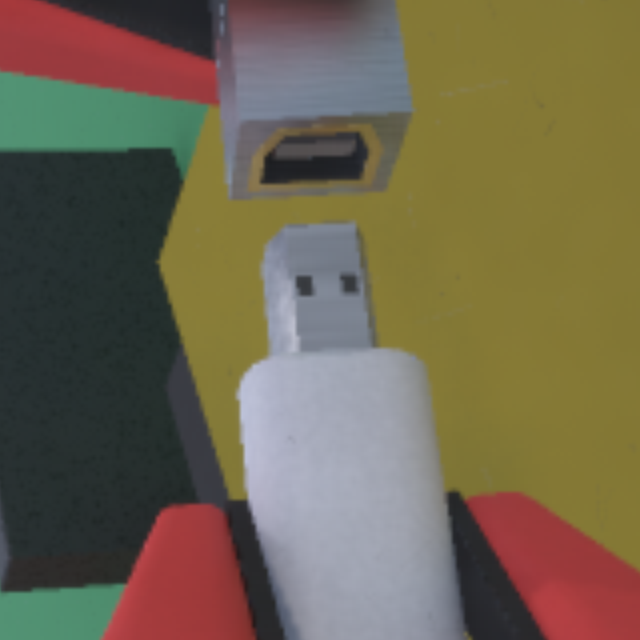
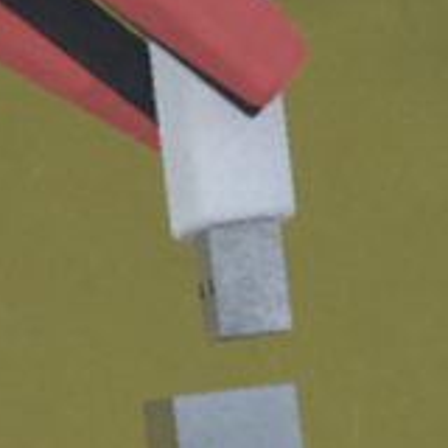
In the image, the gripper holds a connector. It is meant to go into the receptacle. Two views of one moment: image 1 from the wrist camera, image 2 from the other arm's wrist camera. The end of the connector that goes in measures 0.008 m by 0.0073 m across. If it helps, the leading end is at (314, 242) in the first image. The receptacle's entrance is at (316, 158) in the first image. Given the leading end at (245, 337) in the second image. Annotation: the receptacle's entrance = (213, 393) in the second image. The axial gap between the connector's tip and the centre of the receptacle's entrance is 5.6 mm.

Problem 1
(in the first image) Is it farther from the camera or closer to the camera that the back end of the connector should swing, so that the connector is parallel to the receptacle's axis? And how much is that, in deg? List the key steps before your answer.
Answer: If it were straight, the connector would be seen about 63° from end-on
It's seen about 63° from end-on
Its back end leans 63 - 63 = 0°
=> 0°

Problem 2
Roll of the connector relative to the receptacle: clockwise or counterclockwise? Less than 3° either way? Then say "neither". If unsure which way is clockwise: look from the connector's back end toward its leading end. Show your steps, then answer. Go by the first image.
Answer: Across its leading end, its midline runs from (265, 244) to (362, 240)
Matched to the receptacle, that would run from (265, 244) to (362, 240)
So it's rolled about 0°
=> neither

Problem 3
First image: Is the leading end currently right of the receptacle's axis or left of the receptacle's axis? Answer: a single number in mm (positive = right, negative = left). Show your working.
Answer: Leading end at (314, 242), receptacle at (316, 158)
Gap along the axis ≈ 5.6 mm
Pushed straight in, it lands at (306, 183)
Its miss has a component of 12.3 px left
Scale that way ≈ 12.29 px/mm
Offset = 12.3 / 12.29 = 1.0 mm
=> -1.0

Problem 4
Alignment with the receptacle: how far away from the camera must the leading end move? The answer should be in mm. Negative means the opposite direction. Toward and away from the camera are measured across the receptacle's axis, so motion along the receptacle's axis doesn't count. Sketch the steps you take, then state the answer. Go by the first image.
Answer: The first image: leading end at (314, 242), receptacle at (316, 158)
The second image: leading end at (245, 337), receptacle at (213, 393)
Let g be the gap along the axis, d the offset away from the first image's camera, and s the offset to the right in the first image
s ≈ -1.0 mm
In the first image it looks 6.9 mm out along the axis: 0.87 g + 0.5 d = 6.9
In the second image it looks 4.1 mm across the axis (right is positive): 0.88 d - 0.47 s = 4.1
Solving: g = 5.6 mm, d = 4.1 mm
=> -4.1

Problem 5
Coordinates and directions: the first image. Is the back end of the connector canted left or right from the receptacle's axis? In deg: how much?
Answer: 0°
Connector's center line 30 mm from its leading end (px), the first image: (356, 600)
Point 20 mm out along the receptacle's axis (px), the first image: (344, 384)
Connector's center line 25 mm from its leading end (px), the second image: (218, 110)
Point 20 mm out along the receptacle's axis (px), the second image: (191, 210)
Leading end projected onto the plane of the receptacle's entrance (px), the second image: (251, 388)

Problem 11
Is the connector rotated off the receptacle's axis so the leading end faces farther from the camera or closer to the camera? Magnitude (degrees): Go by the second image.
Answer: 0°

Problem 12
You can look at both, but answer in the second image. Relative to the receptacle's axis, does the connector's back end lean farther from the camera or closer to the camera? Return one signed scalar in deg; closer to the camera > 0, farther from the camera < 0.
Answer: 0
